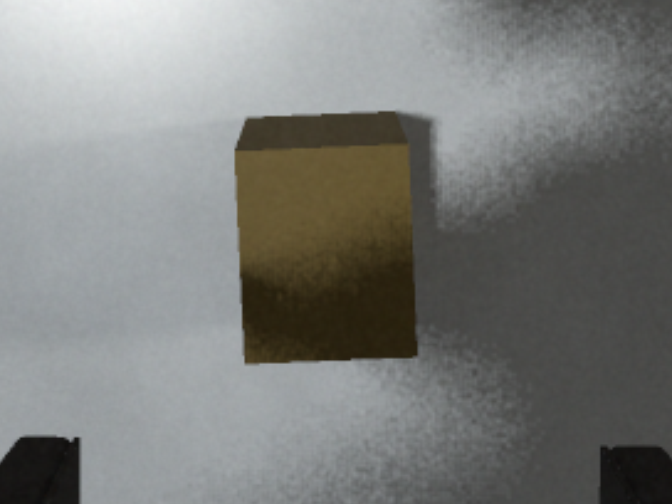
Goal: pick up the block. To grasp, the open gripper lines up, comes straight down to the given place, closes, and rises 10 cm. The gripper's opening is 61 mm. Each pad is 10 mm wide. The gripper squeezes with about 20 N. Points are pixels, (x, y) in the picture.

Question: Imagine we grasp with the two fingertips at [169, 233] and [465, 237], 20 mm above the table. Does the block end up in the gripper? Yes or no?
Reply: Yes
